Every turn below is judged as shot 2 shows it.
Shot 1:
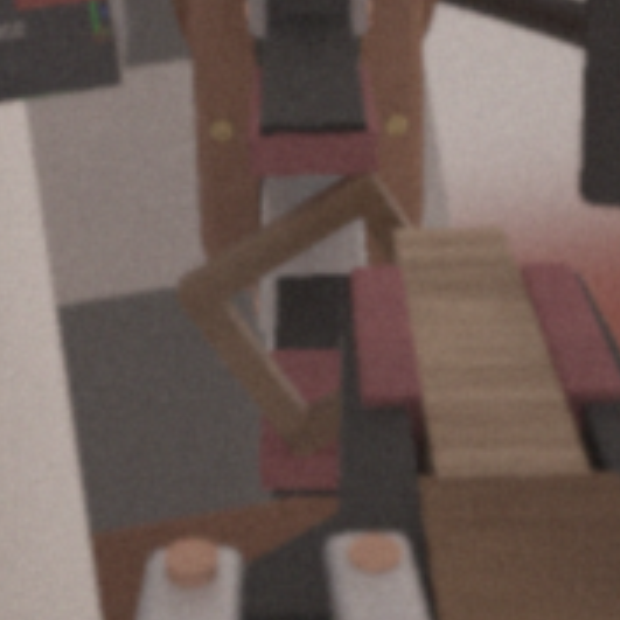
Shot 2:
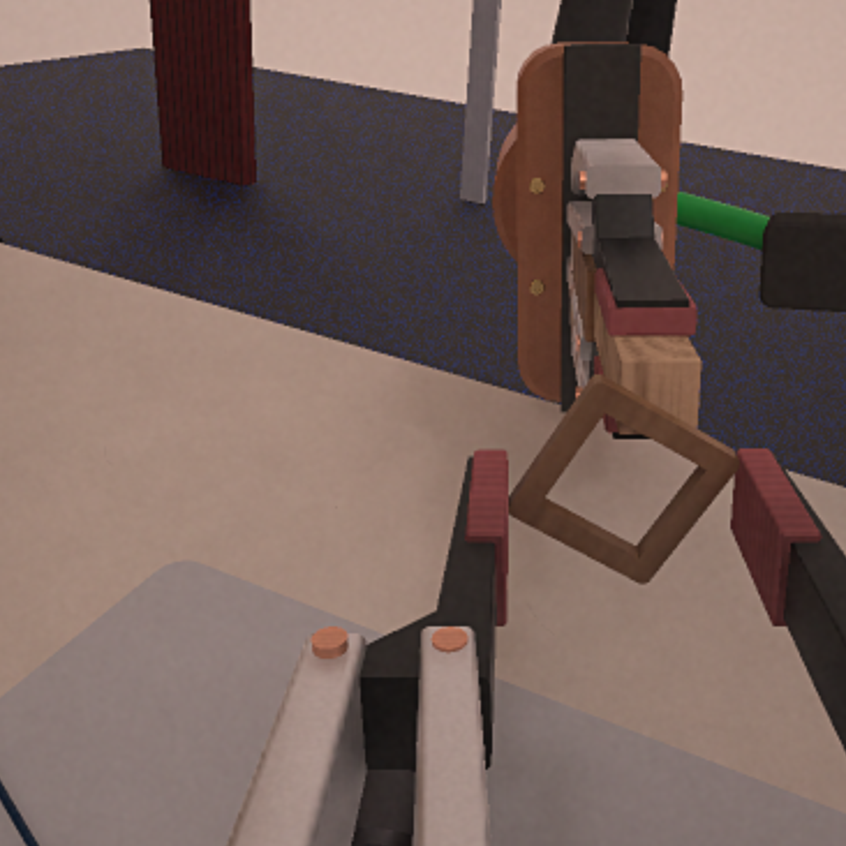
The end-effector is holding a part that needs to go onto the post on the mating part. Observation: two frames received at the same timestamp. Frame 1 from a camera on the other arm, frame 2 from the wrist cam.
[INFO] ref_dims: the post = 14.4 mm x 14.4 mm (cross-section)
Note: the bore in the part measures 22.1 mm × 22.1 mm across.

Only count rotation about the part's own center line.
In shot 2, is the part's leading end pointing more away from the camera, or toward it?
away

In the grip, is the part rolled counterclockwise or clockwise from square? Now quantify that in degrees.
clockwise, 31.6°

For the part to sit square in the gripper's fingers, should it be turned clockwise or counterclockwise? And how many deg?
counterclockwise, 31.6°
